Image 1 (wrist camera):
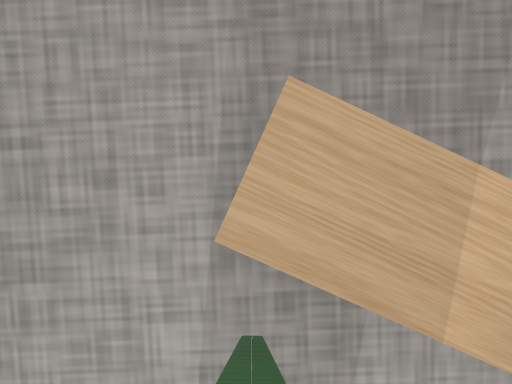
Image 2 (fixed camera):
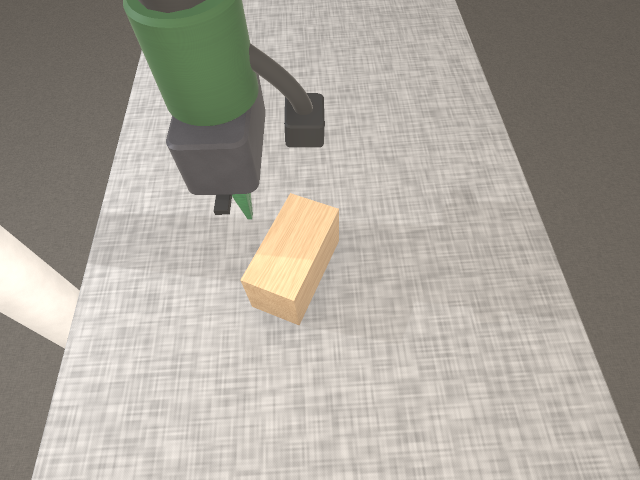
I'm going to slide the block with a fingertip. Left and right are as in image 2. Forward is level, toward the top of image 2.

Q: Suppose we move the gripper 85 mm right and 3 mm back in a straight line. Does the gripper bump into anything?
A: Yes.
